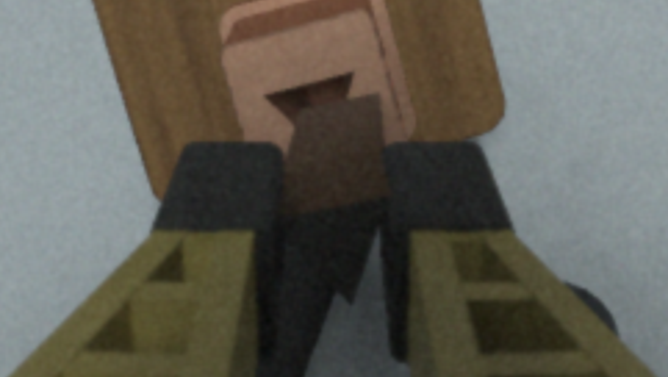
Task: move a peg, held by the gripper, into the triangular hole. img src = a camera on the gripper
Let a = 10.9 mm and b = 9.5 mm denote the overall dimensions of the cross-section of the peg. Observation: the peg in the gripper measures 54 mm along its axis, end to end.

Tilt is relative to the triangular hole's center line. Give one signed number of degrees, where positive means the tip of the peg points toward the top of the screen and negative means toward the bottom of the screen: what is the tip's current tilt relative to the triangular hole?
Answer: -4
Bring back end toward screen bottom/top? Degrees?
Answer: Toward screen bottom, 4°
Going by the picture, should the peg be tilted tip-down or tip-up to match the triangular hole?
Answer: tip-up
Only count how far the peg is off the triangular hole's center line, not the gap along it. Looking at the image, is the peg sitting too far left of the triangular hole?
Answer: No
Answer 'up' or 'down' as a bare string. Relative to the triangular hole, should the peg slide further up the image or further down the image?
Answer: down
